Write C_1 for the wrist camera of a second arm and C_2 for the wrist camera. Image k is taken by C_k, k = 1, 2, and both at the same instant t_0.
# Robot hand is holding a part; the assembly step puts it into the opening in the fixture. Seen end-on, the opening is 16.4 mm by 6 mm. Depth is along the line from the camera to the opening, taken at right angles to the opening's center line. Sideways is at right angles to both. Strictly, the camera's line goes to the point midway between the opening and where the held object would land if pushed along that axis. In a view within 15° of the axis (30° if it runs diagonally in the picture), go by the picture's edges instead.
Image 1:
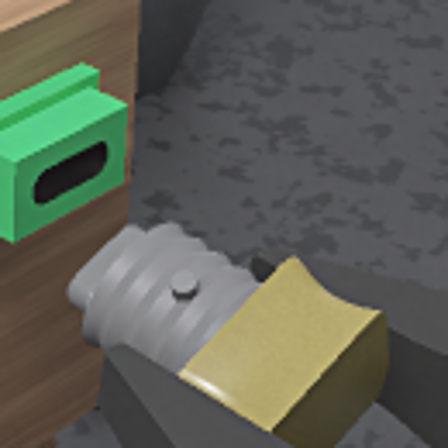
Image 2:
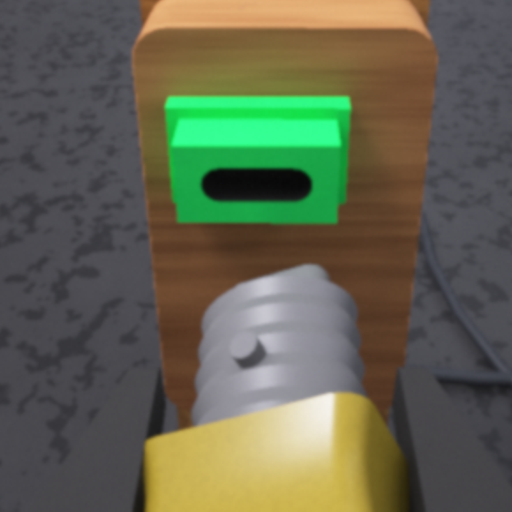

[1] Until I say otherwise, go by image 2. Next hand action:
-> Tilt the part's back end 7° towards the camera, pivoting on its leading end. Roll it 23° clockwise, as seen from its back end. Shift the part 4 mm left and 15 mm towards the camera. Then slide it straight in.
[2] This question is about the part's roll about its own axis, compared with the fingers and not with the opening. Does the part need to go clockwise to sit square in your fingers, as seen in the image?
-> Yes
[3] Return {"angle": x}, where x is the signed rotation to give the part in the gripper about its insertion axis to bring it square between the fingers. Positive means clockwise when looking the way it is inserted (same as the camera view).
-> {"angle": 23}
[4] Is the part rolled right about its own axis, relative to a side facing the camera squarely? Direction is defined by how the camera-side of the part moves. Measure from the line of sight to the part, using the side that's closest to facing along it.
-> no
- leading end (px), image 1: [101, 262]
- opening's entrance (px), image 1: [71, 172]
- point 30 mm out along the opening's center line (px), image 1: [235, 257]
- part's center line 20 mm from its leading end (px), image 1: [204, 333]
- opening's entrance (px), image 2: [256, 185]
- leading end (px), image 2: [279, 285]
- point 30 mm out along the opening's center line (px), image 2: [246, 349]
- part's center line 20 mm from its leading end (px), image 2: [279, 413]
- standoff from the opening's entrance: 4 mm
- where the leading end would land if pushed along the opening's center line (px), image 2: [279, 268]
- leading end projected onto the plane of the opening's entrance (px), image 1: [82, 252]
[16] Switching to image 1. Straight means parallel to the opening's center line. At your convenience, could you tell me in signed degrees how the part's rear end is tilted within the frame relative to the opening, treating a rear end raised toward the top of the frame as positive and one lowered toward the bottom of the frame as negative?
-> -5°
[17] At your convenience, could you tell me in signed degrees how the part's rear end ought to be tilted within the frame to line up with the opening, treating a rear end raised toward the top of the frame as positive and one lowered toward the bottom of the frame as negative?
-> +5°
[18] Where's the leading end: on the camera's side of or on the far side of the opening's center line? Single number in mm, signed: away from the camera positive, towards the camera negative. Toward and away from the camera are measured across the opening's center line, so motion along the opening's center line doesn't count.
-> +13
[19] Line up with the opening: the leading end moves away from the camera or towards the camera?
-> towards
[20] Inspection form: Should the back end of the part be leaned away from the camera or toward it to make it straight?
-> The back end should be leaned 5° toward the camera.
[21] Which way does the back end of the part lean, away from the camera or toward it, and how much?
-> Away from the camera, 5 degrees.
